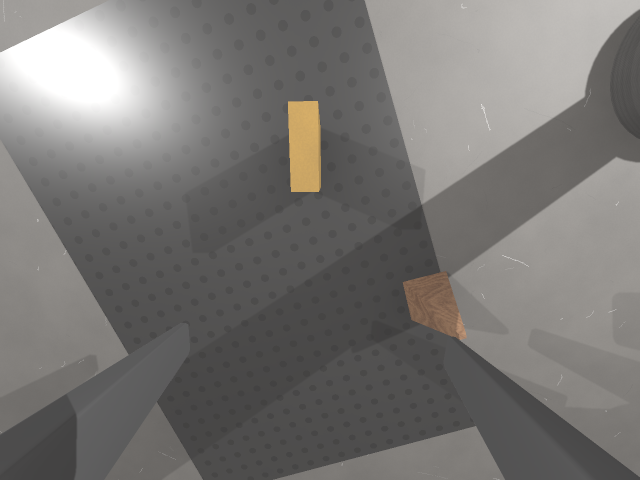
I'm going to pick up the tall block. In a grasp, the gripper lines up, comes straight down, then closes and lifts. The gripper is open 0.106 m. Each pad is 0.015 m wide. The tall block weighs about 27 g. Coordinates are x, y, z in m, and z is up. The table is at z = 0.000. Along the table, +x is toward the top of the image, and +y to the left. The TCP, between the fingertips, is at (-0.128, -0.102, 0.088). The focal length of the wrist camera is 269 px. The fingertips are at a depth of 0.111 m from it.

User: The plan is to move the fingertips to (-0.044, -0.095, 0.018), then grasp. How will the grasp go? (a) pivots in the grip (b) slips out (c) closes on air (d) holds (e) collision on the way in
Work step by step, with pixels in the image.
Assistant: Open fingertips: (219, 143) and (397, 151)
Their height above the table: 0.018 m
Way in: clear.
The fingers overlap it by 0.045 m from their tips.
Width at the pads: 0.013 m
Once gripped, the pads press on it head-on.
Weight: about 27 g
Center of mass: (308, 154), 0.005 m horizontally from the middle of where it's gripped
The pads can hold that.
Answer: d

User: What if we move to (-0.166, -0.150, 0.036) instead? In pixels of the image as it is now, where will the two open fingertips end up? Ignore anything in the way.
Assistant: (311, 343) and (480, 352)
